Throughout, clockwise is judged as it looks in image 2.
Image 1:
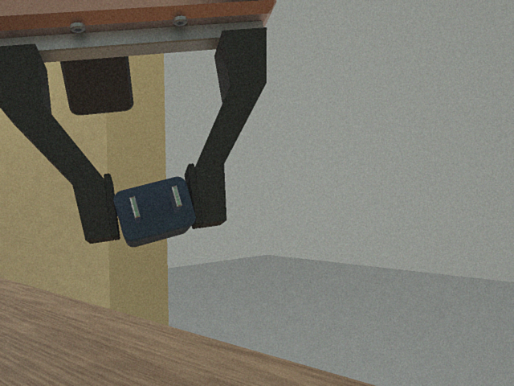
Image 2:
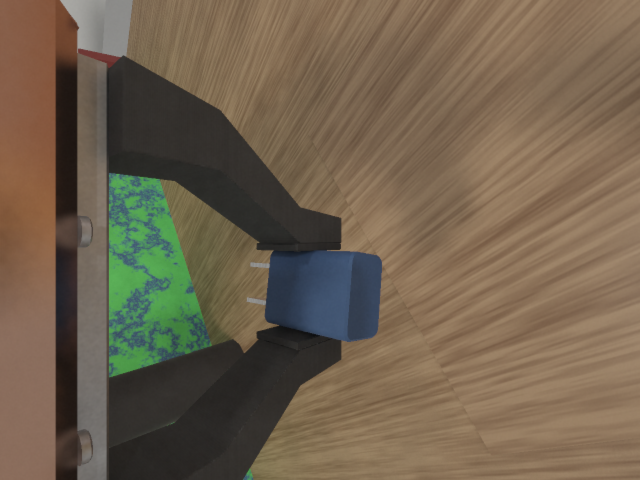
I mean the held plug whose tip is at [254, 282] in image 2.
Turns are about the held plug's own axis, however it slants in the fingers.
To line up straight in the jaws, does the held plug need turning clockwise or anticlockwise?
Anticlockwise
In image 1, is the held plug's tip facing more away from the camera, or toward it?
Toward
